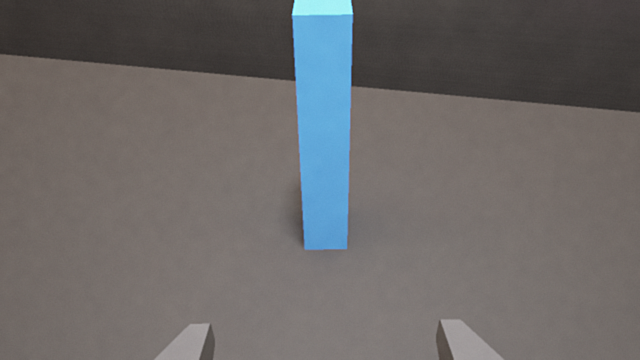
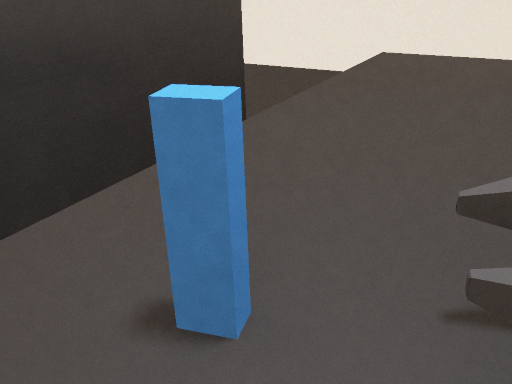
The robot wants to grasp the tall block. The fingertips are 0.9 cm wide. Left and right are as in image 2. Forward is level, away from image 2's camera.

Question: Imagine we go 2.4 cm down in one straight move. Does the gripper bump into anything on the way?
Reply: No
